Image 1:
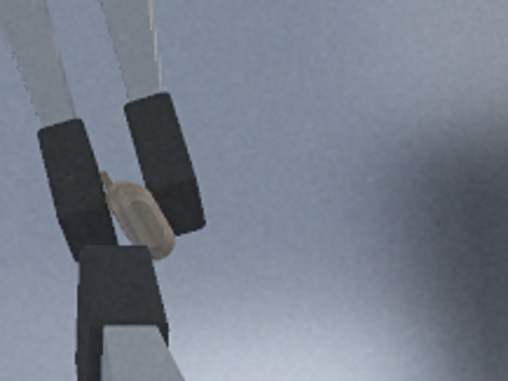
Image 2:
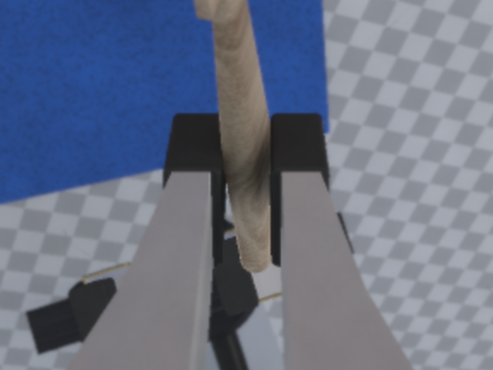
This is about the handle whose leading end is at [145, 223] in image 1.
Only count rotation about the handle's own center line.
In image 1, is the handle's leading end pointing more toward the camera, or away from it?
toward
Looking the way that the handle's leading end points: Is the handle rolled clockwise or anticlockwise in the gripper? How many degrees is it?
14.2 degrees clockwise
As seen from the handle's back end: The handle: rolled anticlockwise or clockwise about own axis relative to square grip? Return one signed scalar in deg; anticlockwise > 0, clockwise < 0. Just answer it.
-14.2
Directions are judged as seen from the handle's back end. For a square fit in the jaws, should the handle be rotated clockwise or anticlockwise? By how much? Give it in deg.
14.2 degrees anticlockwise
